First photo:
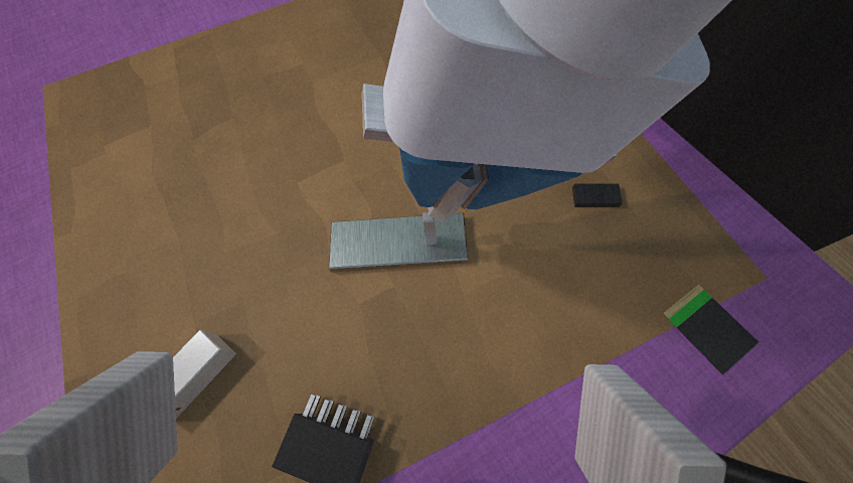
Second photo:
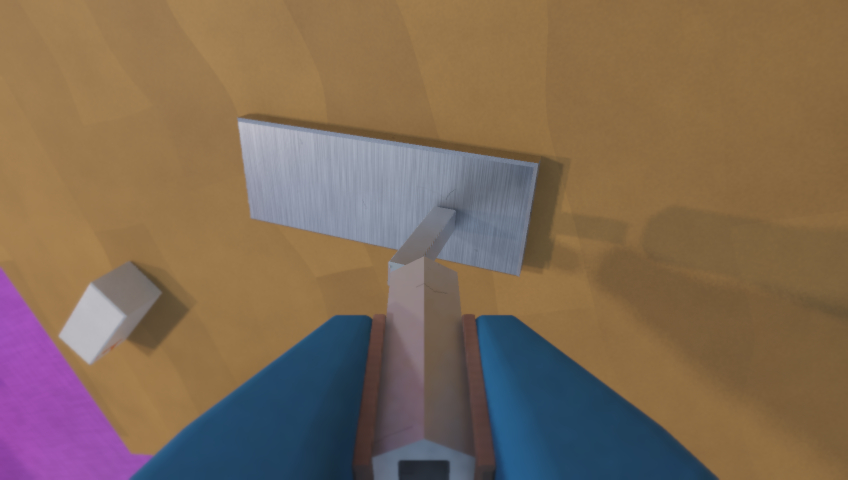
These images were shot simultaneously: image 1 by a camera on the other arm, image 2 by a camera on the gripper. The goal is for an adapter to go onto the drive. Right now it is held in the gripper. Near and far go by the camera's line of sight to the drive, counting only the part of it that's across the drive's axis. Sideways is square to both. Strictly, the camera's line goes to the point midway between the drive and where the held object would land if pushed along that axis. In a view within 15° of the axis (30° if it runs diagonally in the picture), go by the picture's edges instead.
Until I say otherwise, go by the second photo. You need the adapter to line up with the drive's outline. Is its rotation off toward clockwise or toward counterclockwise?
It's off toward counterclockwise.

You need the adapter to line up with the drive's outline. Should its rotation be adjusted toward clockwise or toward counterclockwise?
It should be adjusted toward clockwise.

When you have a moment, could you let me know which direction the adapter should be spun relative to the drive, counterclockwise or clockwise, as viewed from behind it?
Clockwise

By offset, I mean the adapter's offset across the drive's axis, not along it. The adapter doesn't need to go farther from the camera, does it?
Yes, it does.

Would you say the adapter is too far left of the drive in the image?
No

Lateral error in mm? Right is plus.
5.0 mm

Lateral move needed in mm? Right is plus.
-5.0 mm

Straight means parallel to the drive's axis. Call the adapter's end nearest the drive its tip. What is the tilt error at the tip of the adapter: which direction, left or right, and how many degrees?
Left, 19°

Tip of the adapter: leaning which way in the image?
Left

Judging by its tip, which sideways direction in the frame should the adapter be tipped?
Right
